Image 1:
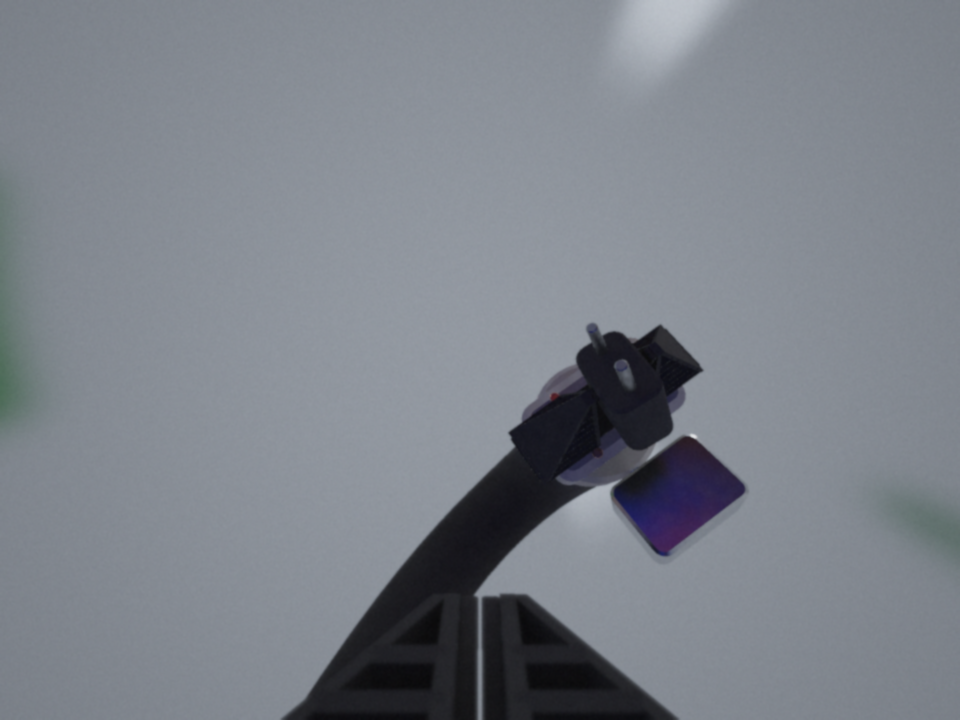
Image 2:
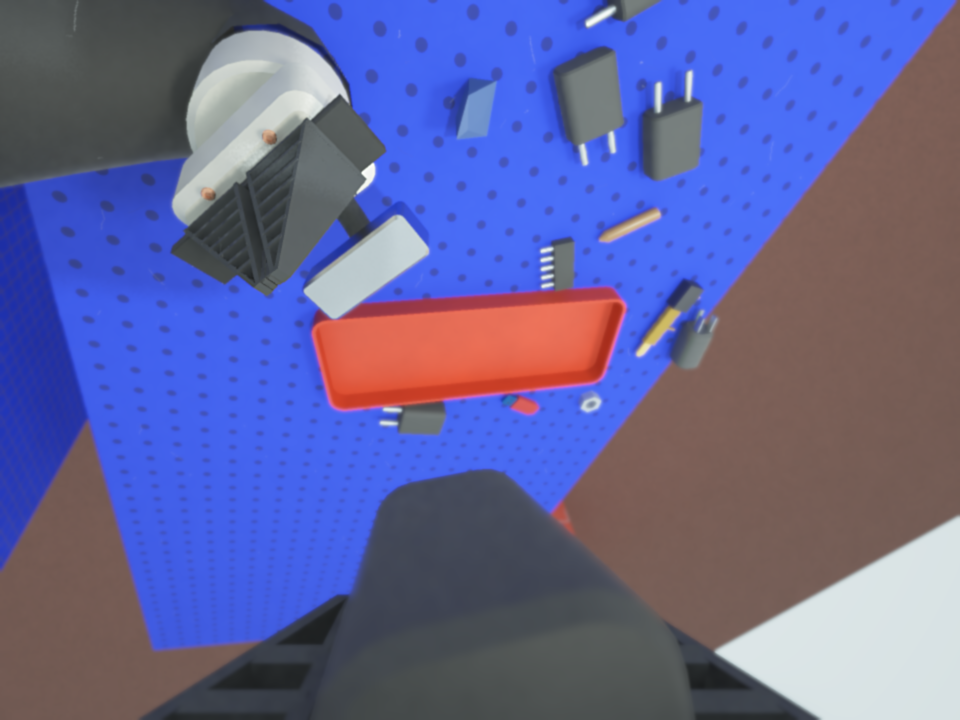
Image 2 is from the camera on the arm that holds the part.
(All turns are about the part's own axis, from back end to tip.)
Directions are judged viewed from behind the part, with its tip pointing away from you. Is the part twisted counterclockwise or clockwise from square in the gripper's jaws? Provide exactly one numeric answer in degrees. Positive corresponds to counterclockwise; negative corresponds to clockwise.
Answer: 9
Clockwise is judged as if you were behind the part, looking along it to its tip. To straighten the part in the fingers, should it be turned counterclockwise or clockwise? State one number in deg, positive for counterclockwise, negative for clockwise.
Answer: -9
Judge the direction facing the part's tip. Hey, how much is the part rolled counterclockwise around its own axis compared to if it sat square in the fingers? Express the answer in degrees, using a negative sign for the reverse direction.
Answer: -9
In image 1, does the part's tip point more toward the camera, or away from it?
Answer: toward
